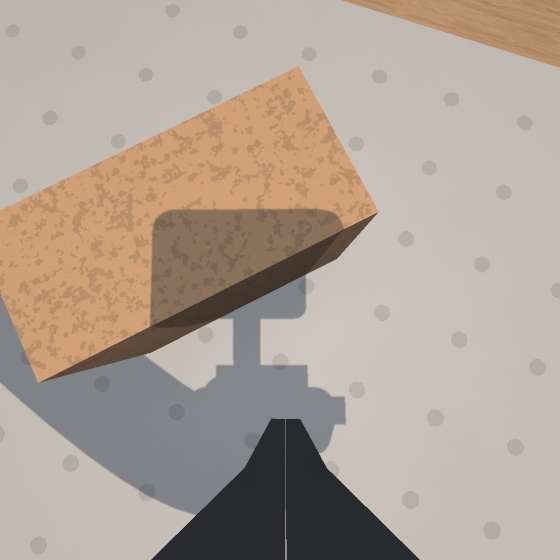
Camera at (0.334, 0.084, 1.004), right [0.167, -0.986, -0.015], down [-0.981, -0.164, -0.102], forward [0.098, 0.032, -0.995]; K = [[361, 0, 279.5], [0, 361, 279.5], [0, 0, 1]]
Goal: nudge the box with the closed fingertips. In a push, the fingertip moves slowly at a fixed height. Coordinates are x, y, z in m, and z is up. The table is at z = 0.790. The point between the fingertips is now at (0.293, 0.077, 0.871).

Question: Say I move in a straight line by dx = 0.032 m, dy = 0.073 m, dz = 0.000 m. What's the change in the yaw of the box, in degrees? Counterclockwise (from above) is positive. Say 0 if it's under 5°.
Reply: -18

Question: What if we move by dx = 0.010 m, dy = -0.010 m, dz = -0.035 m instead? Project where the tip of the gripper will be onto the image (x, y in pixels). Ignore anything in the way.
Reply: (311, 393)

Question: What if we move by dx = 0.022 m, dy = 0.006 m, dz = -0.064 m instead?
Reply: (281, 352)

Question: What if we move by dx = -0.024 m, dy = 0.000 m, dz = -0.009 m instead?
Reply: (274, 495)
